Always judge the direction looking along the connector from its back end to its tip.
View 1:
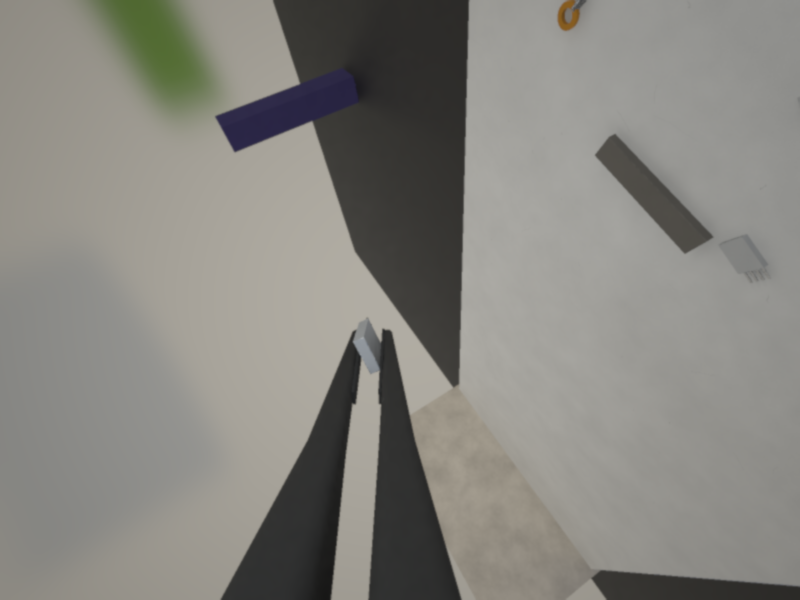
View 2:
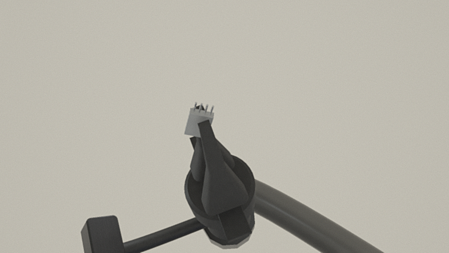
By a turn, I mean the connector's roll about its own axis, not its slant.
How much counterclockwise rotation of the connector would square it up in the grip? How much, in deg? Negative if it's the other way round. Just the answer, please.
-25
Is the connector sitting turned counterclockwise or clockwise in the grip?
counterclockwise
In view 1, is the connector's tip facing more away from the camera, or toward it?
away
